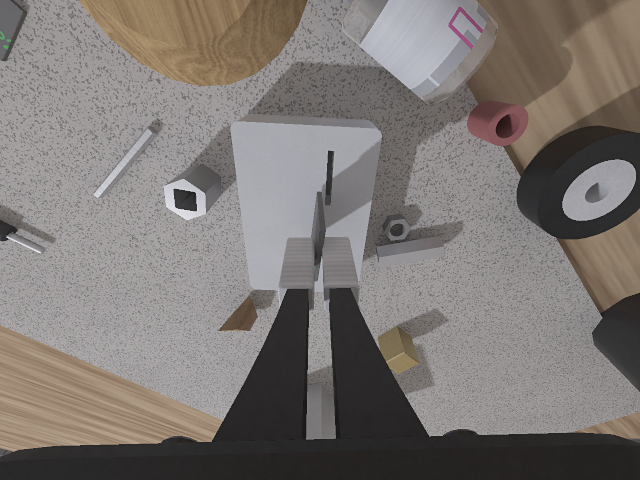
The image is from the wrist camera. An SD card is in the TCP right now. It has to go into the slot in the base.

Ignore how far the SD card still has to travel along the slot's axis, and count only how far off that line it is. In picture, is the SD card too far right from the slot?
No

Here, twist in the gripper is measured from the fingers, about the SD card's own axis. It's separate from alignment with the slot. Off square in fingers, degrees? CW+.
+8°

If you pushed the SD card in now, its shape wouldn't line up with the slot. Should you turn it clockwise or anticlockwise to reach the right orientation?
Turn it anticlockwise.

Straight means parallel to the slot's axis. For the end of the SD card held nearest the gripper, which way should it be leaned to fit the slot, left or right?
left

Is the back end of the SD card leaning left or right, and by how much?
Right, 3°

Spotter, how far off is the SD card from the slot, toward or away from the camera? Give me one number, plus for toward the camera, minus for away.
-16.5 mm

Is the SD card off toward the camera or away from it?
away

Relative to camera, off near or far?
Far

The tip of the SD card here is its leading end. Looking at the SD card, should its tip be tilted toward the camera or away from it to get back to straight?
away
